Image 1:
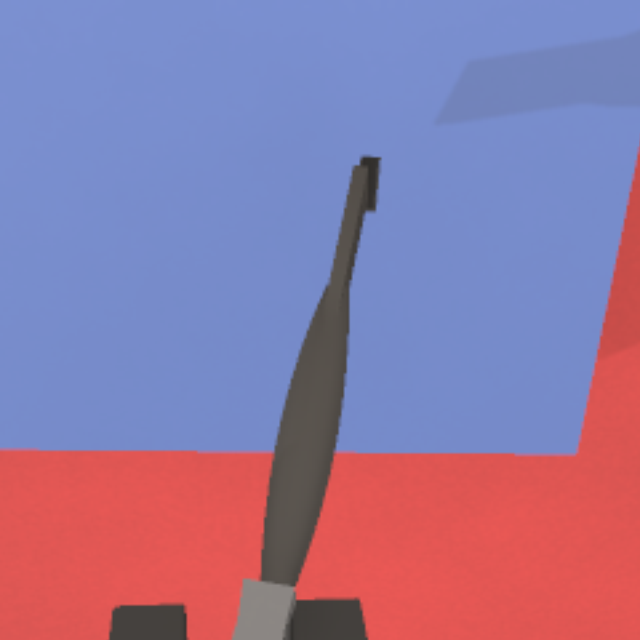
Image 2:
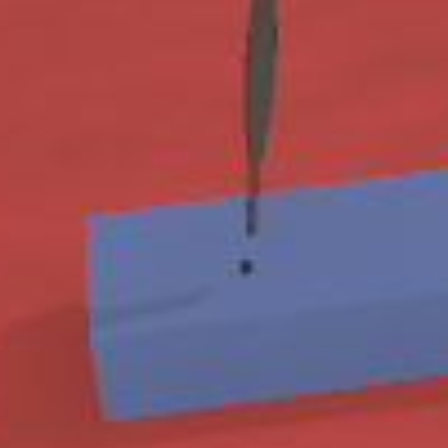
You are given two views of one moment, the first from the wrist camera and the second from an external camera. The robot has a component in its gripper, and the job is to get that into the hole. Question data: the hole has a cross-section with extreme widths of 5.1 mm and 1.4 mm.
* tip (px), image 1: x=361, y=181
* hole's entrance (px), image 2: x=246, y=267

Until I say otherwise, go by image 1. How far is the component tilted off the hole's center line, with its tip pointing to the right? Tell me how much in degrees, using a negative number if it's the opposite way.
17

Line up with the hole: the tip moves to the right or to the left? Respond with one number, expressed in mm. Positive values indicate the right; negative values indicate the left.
0.6

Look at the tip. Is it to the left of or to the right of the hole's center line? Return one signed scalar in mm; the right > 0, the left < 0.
-0.6
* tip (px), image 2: x=251, y=233
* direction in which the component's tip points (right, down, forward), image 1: [0.18, -0.91, 0.37]
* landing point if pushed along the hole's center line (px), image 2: x=257, y=276
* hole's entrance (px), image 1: x=368, y=184
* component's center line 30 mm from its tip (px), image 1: x=289, y=523
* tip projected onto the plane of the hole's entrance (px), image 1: x=355, y=142
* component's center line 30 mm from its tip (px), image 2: x=262, y=17
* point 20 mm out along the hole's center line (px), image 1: x=389, y=320

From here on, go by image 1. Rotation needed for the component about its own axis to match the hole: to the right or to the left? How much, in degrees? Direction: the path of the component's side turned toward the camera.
right, 3°

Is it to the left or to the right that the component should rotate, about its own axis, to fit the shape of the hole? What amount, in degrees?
right, 3°

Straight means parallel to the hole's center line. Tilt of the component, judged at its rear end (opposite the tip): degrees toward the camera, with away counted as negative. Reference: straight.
-25°

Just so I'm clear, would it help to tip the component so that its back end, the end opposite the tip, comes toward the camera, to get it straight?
Yes

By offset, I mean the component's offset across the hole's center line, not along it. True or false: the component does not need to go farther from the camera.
False

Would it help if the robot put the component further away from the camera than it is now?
Yes
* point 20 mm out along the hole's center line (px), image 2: x=225, y=132
